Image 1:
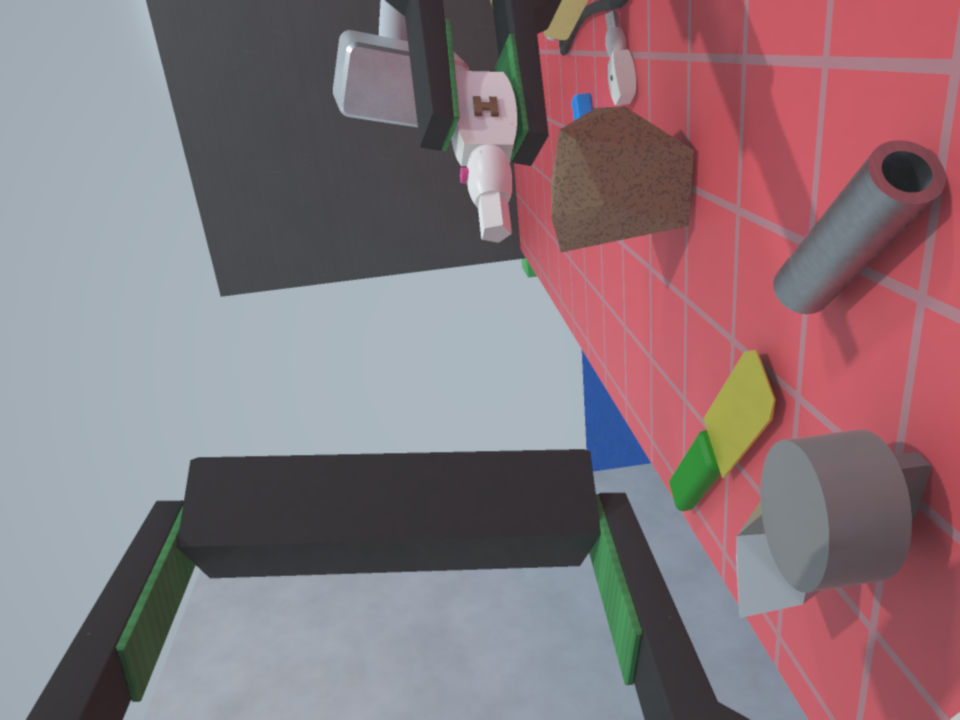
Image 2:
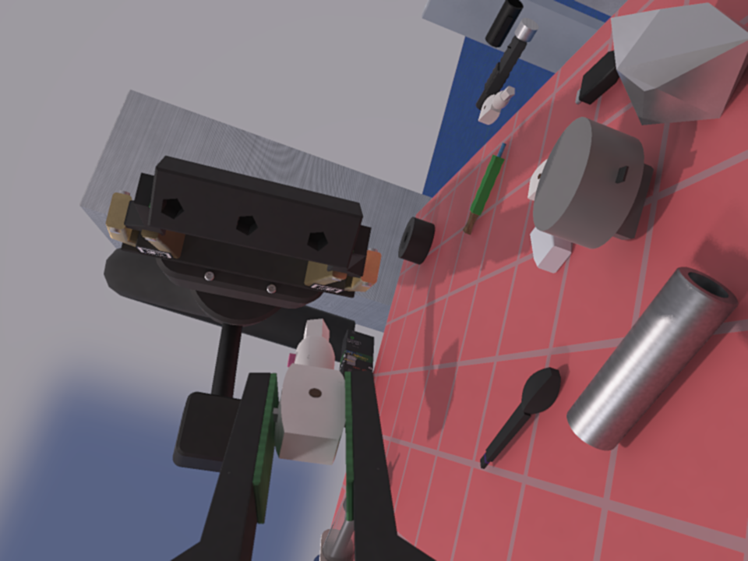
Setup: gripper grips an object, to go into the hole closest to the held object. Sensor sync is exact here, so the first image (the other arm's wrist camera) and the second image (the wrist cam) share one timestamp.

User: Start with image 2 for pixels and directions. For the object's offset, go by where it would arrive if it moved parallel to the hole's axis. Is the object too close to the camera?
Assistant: No.
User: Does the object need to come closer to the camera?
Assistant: Yes.
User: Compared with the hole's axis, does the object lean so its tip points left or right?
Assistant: Right
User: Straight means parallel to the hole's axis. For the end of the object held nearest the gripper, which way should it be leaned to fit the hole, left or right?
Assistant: right
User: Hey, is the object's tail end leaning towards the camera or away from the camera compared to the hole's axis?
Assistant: Away
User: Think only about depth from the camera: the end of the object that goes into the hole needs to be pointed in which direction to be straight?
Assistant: Away from the camera
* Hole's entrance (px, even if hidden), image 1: (511, 466)
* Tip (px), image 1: (495, 234)
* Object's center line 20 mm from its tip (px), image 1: (487, 164)
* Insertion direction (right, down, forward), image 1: [0.05, 0.87, -0.50]
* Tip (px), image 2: (316, 327)
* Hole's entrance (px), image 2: (317, 240)
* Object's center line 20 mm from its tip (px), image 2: (313, 372)
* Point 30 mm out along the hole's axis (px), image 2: (319, 276)
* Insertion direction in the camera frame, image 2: [-0.11, -0.43, 0.89]
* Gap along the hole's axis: 0.054 m
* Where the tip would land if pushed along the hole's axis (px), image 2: (313, 253)
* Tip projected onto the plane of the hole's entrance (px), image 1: (512, 456)
